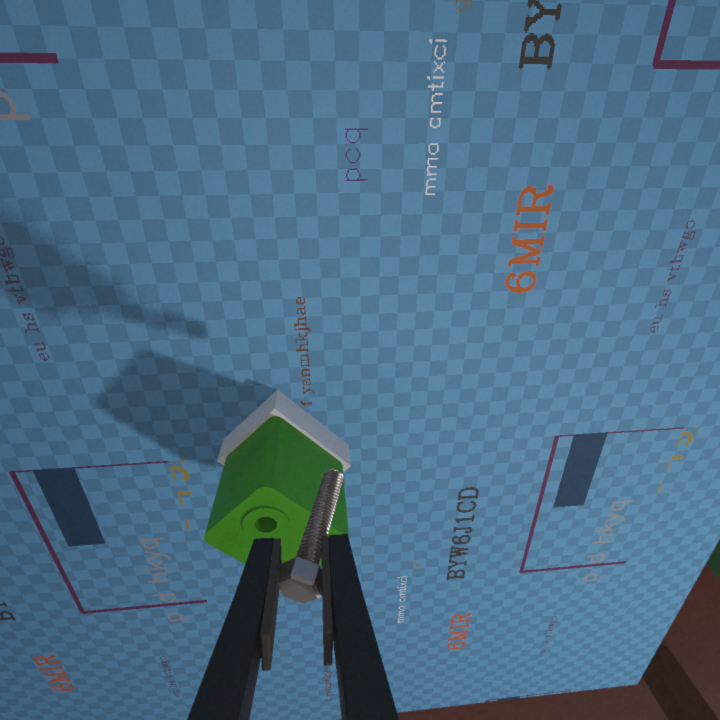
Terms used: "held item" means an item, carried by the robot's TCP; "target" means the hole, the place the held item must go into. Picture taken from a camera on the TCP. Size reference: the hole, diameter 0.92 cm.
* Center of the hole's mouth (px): (265,524)
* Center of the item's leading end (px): (334,475)
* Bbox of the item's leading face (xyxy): [324, 468, 343, 483]
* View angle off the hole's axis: 48 deg
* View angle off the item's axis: 48 deg
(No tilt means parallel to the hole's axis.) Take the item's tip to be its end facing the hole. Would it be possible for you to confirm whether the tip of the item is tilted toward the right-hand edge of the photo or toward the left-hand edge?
It is tilted toward the right-hand edge.
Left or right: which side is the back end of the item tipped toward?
Left
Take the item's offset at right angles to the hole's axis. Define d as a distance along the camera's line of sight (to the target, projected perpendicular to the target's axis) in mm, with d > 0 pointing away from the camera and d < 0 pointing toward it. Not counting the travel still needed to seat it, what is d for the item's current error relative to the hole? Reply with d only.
-28.7
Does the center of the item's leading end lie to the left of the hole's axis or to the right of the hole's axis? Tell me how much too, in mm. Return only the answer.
26.3 mm right
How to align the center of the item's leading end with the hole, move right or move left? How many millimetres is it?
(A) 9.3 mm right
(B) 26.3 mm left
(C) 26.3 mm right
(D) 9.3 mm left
B
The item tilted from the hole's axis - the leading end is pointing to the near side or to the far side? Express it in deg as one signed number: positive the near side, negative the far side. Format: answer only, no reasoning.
6
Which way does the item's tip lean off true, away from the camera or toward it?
Toward
